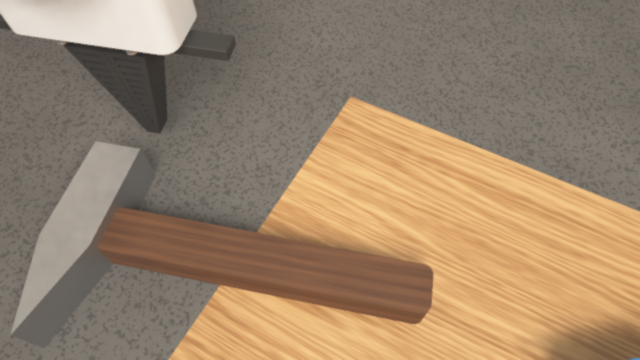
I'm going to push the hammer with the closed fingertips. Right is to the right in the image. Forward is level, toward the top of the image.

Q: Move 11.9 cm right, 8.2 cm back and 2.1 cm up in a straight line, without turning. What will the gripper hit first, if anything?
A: Nothing
